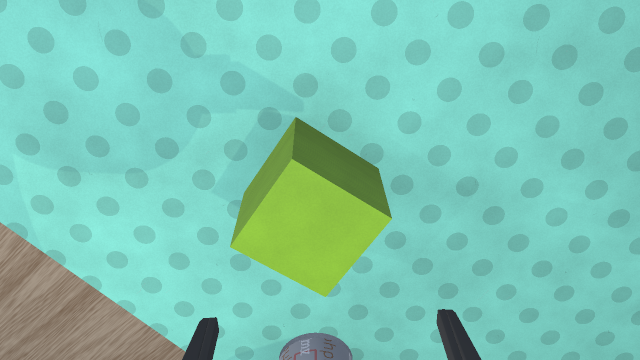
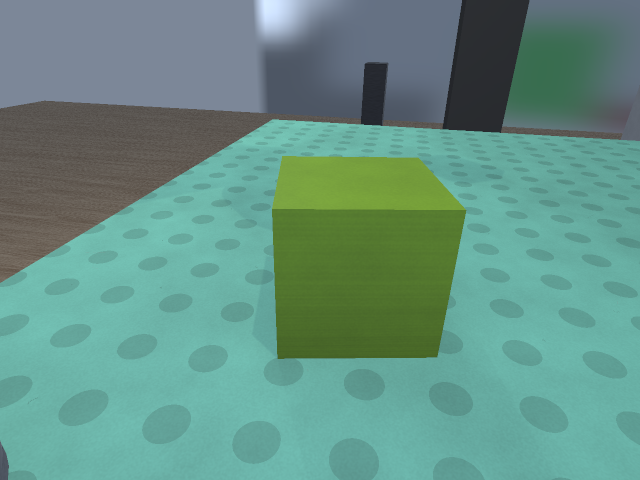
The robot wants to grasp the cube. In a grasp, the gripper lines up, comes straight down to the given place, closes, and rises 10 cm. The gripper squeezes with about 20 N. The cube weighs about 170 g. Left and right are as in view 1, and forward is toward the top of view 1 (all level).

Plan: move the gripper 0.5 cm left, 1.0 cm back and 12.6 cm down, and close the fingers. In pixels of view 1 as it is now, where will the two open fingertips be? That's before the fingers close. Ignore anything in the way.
(251, 167) and (372, 162)

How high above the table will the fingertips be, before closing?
3.1 cm

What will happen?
It slips out as the fingers close.

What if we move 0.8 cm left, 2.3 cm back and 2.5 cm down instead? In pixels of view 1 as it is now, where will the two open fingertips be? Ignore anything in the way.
(214, 323) and (392, 317)

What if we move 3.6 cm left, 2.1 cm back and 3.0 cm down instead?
(135, 311) and (309, 304)

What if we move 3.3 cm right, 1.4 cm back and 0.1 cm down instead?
(333, 356) and (540, 349)

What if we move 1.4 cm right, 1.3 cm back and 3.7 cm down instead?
(276, 280) and (448, 273)

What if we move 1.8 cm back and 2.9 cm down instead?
(236, 306) and (413, 299)

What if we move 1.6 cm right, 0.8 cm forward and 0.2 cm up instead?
(273, 303) and (500, 295)
